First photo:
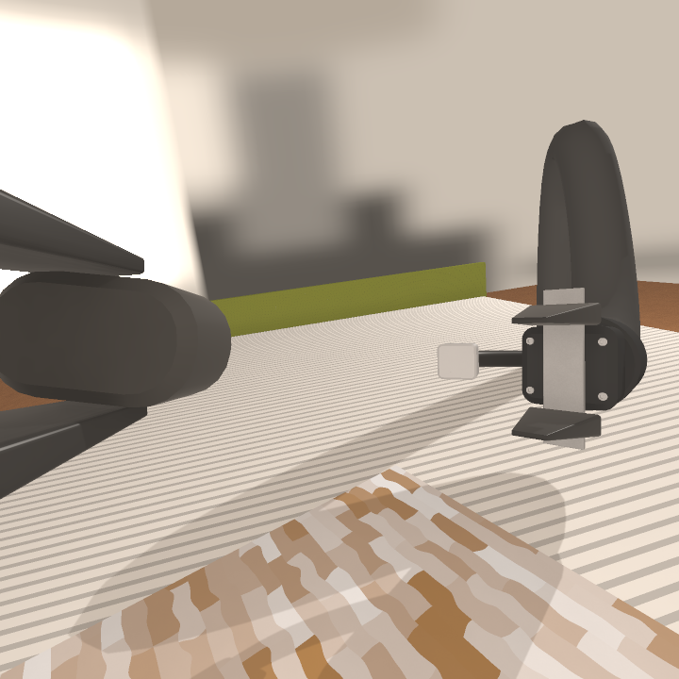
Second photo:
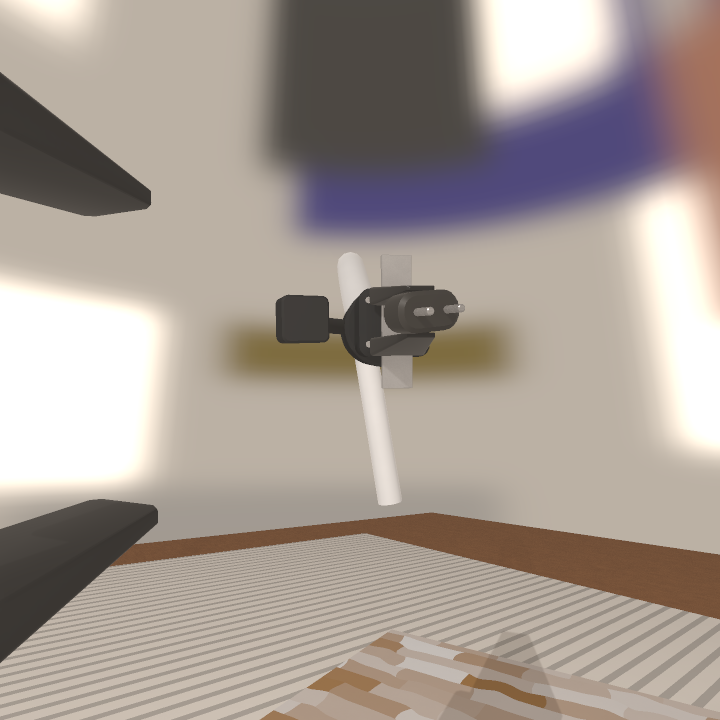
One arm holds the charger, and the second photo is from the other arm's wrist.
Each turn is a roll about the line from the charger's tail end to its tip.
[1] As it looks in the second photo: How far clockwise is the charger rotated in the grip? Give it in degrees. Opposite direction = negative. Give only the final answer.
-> -6
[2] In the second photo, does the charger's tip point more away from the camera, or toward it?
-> Toward
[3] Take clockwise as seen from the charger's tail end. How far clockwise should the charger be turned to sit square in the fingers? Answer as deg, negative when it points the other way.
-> -6
